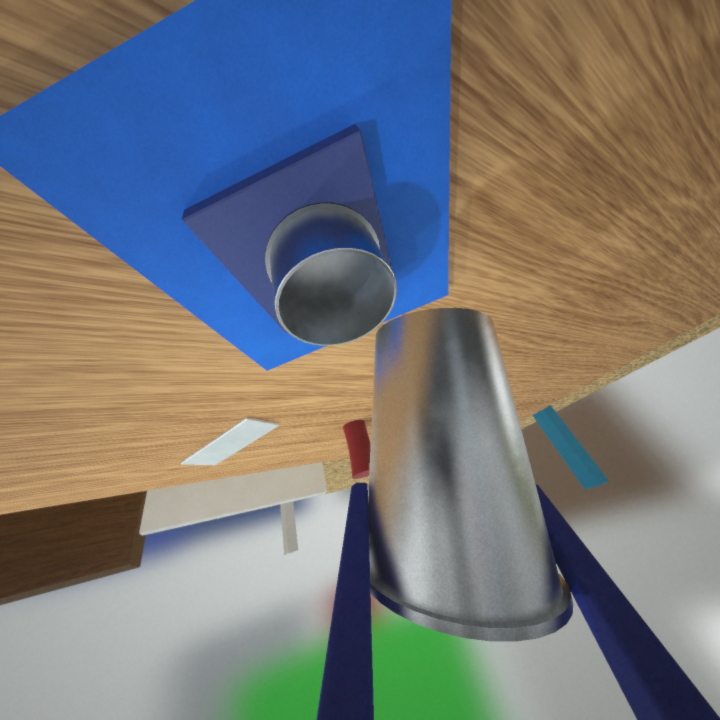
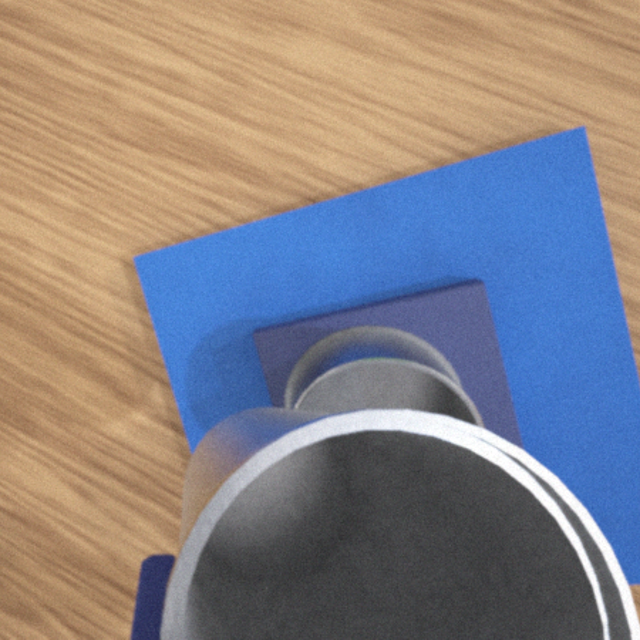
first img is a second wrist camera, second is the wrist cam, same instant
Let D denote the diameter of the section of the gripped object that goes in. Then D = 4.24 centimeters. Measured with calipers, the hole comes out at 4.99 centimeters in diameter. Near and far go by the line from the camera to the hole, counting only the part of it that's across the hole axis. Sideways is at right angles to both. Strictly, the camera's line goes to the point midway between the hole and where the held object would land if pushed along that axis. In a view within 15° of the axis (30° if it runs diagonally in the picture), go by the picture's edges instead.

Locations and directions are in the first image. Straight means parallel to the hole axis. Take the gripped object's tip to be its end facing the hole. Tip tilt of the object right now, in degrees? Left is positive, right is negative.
-20°

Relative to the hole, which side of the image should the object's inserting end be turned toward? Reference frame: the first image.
Left

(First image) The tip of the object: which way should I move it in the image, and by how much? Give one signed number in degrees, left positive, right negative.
20°

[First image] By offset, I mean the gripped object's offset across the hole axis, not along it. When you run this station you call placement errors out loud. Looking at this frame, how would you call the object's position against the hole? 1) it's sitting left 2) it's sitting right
2

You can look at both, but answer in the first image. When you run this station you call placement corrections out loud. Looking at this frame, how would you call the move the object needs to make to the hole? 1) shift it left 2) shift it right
1

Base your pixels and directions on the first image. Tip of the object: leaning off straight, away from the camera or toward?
Toward
